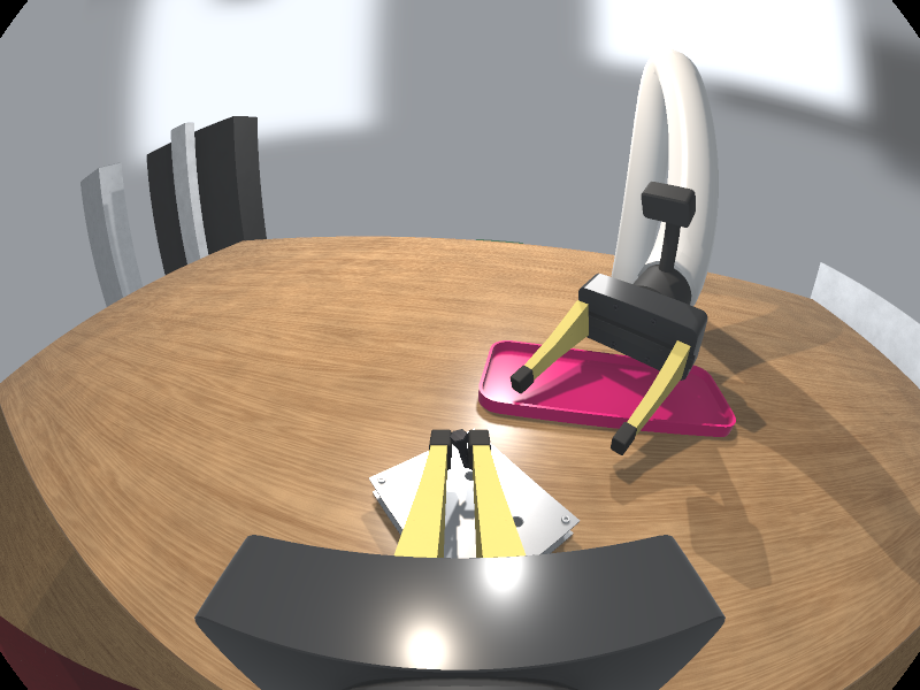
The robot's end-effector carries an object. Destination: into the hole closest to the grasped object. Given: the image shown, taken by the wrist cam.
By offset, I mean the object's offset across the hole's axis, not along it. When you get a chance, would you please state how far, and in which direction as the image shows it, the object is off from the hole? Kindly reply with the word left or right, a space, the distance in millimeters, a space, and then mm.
left 2 mm

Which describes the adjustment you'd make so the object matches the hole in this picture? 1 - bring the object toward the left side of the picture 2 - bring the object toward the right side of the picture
2

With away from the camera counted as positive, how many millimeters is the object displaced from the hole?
-3 mm

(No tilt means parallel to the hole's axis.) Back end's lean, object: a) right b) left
b
